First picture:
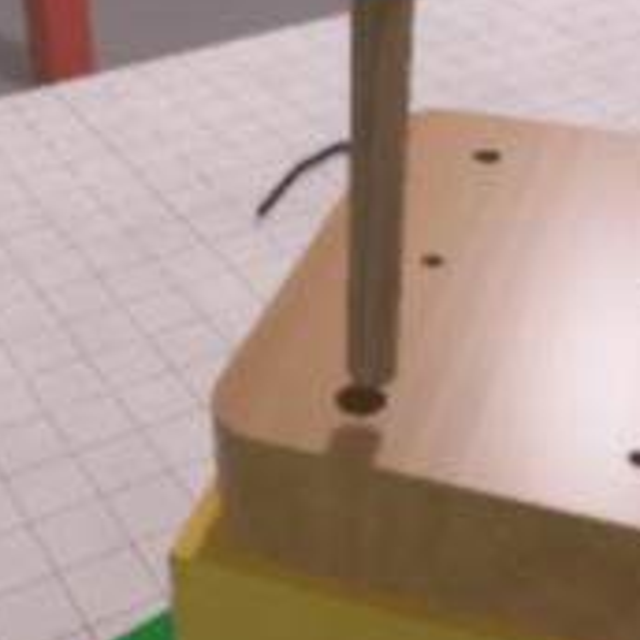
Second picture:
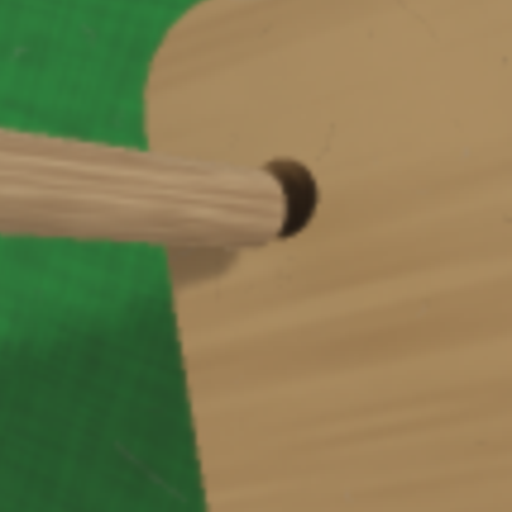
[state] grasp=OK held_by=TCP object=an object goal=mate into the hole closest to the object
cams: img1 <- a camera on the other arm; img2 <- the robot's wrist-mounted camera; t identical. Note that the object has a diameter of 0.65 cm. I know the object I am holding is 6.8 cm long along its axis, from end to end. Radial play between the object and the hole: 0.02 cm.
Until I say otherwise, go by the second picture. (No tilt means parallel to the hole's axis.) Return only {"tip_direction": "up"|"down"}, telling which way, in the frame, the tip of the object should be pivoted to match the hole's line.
{"tip_direction": "down"}
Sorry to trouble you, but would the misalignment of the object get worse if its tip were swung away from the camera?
No
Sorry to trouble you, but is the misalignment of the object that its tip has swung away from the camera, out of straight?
No
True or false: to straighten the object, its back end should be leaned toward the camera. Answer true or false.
true
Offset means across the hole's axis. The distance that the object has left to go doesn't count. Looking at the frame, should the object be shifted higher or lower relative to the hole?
Higher
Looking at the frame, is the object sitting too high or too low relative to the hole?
Too low
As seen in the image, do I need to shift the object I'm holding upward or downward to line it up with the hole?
upward
